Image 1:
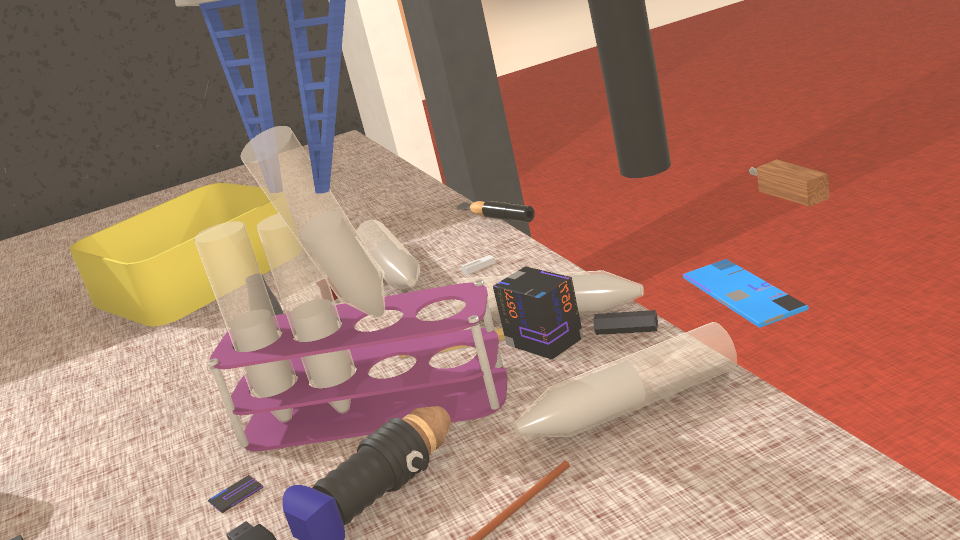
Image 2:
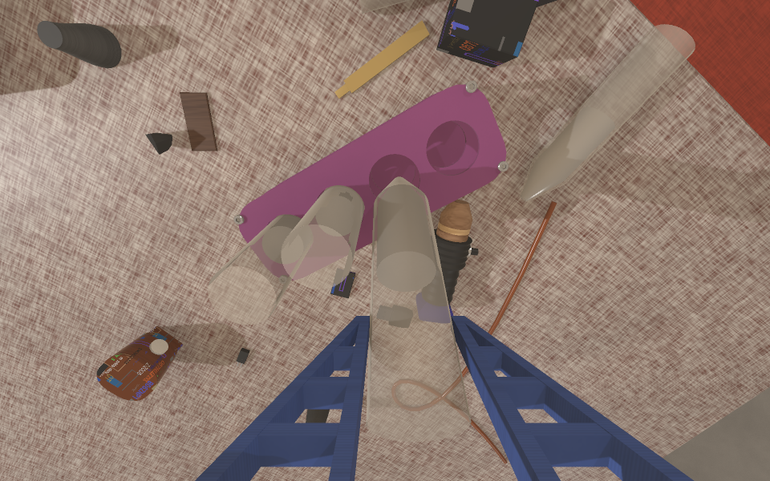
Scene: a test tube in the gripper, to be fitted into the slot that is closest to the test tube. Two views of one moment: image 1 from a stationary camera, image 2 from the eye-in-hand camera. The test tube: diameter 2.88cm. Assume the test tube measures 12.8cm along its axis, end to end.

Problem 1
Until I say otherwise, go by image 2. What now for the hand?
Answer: Tilt the test tube's back end 19.9° toward the top of the picture, pivoting on its tip. Shift the test tube 2.6 mm left. Then slide it straight in.

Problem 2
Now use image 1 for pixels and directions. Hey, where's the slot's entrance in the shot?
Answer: (378, 318)

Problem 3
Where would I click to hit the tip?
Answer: (379, 314)

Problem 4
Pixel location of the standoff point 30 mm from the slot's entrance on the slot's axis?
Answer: (364, 272)

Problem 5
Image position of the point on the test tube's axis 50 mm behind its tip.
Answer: (339, 254)

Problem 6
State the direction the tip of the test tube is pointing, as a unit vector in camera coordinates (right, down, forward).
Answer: [0.37, 0.69, 0.62]

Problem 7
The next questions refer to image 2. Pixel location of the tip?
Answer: (399, 182)

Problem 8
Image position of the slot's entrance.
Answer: (394, 180)

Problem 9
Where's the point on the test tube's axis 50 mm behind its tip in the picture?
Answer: (403, 238)

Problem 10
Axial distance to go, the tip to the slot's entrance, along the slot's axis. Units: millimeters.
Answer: 3.5 mm

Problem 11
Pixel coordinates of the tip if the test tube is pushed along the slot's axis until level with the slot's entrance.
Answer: (398, 181)

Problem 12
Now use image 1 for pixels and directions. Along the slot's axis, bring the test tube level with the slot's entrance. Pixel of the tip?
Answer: (381, 319)
